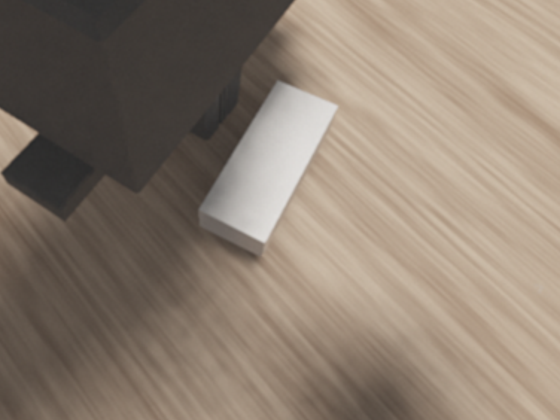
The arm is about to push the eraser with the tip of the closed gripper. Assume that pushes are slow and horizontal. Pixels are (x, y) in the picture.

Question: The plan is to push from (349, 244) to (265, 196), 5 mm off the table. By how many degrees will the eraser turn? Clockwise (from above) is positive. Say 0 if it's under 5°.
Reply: 17

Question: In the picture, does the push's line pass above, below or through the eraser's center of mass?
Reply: Below it

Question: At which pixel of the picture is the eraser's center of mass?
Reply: (270, 164)

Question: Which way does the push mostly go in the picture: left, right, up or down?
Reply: left
